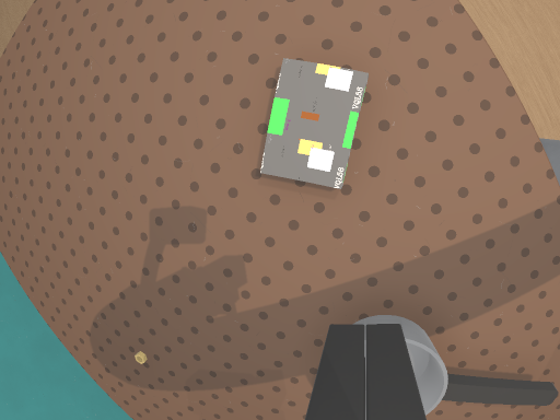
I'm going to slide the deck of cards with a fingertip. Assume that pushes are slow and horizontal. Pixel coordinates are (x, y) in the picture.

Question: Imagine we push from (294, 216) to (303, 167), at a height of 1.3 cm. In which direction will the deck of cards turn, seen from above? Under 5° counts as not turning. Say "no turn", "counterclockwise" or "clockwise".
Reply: no turn
